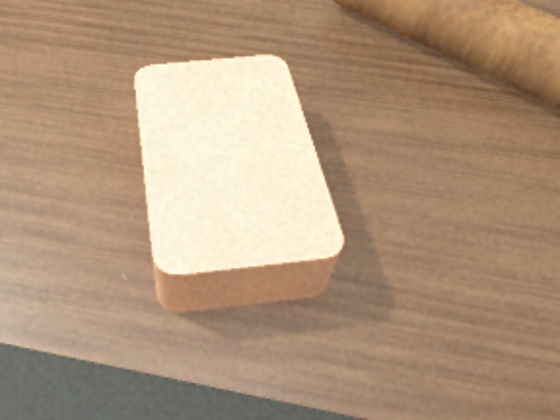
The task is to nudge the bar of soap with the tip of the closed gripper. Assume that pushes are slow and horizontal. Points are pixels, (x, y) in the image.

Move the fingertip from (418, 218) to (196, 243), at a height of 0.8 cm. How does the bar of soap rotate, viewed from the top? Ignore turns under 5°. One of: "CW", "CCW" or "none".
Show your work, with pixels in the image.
In the image, it goes mostly left.
The center of mass is at (226, 173). Projected to the push's height, it's at (225, 179).
The push's line passes below the center of mass.
Pushing left, below the center of mass, turns it clockwise.
Answer: CW
